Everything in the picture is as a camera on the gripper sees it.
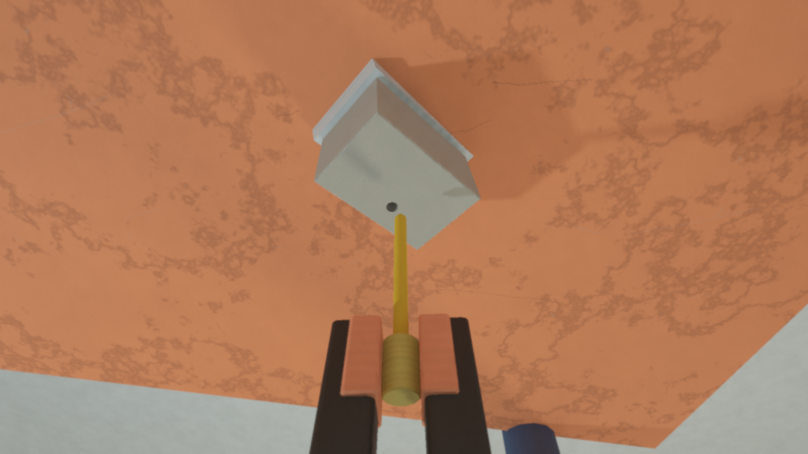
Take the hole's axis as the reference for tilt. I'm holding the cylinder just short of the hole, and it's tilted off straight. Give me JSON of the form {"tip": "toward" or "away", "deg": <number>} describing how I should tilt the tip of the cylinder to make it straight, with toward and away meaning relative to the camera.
{"tip": "away", "deg": 2.1}
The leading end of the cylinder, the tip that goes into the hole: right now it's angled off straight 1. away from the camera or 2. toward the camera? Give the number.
2
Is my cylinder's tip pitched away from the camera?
No.
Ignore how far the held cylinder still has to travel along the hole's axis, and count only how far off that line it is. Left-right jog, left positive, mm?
3.1 mm
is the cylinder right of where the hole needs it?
yes
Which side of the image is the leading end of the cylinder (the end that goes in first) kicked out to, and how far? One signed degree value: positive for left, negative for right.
-3.3°
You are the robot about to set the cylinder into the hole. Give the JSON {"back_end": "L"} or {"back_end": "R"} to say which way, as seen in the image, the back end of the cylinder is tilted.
{"back_end": "L"}
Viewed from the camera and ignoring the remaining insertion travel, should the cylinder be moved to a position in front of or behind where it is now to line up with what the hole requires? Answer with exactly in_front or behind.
behind
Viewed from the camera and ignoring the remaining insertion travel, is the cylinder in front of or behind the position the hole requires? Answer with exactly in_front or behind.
in_front
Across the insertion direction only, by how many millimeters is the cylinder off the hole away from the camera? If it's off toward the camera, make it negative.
-3.6 mm
